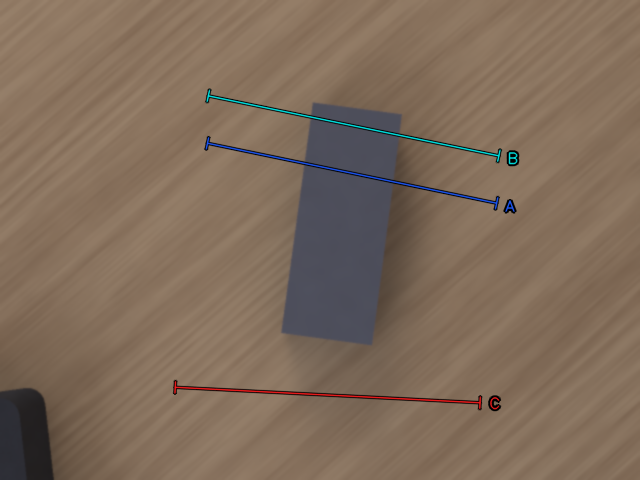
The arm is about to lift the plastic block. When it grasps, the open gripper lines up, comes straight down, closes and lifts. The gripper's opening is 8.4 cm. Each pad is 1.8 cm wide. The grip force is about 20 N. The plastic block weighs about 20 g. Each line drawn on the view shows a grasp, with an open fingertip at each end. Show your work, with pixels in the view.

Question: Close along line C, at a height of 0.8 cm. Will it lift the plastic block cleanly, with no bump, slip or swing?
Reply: Open fingertips: [175, 387] and [480, 402]
Way in: clear.
Between the pads: nothing. They close 0.6 cm to the side of it.
Answer: No.
